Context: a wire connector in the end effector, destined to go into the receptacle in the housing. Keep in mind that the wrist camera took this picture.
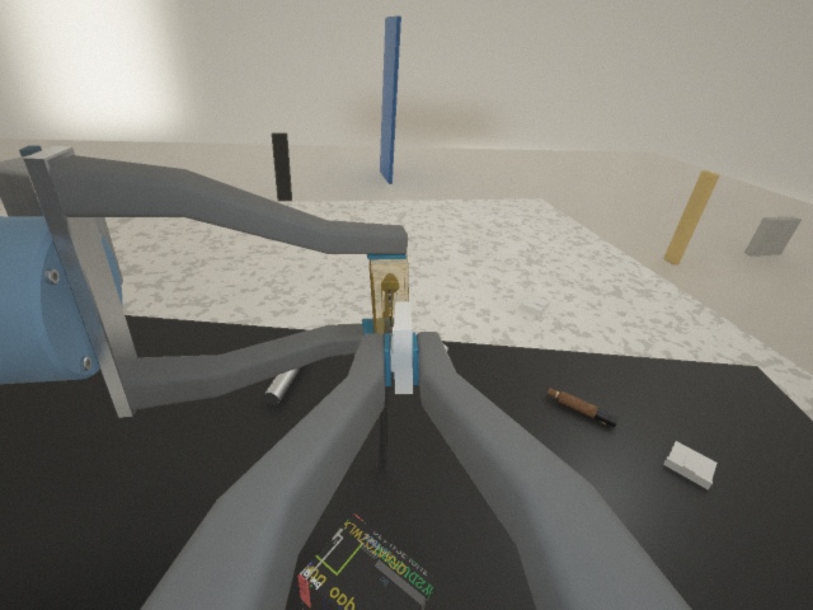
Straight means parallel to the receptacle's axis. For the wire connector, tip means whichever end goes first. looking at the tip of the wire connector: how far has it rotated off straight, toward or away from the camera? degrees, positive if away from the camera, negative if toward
+4°
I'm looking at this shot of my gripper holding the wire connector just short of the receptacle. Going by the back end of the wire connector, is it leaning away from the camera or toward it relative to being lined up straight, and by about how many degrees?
Toward the camera, 4°
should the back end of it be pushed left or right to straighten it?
right
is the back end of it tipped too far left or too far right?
left
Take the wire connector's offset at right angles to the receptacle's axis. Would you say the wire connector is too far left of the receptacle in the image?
No
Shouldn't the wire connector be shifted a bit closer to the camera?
Yes
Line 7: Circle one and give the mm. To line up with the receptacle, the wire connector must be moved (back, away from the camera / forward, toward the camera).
Forward, toward the camera, 3.2 mm
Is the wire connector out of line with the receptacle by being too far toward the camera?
No
